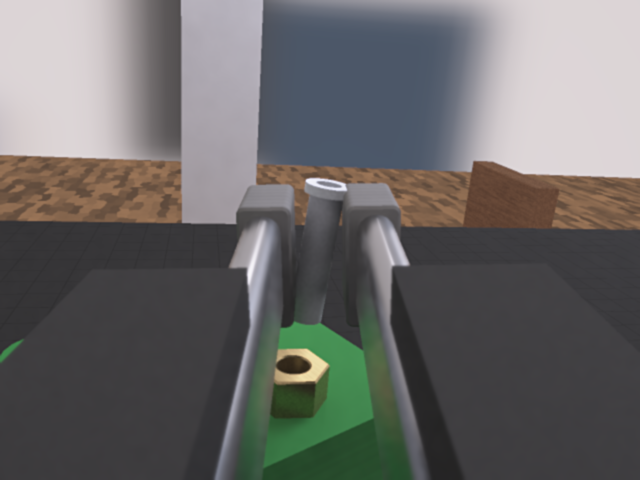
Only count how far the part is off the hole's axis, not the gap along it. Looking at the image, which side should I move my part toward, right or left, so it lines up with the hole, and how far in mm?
Left, 2 mm
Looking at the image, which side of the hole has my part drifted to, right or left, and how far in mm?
Right, 2 mm
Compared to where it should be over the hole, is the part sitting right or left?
right
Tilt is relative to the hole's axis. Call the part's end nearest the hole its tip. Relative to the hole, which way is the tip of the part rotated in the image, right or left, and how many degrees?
Left, 6 degrees
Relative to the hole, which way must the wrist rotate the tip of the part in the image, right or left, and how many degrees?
Right, 6 degrees
